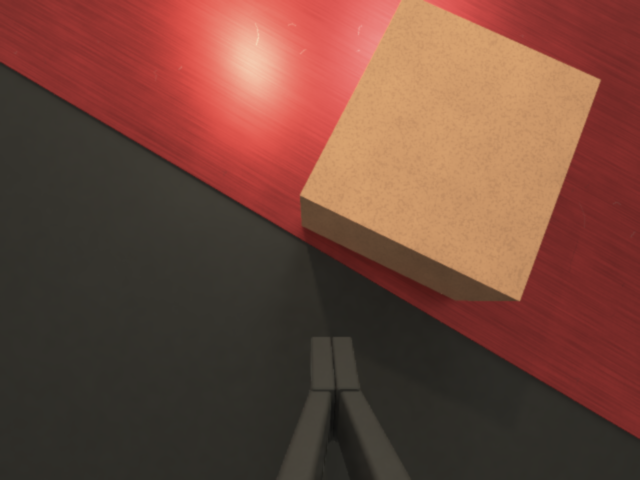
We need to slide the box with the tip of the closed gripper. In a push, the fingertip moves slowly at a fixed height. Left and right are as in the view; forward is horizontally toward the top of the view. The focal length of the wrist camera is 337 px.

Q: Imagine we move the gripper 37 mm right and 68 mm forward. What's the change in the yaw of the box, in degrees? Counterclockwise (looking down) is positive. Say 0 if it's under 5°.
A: 0
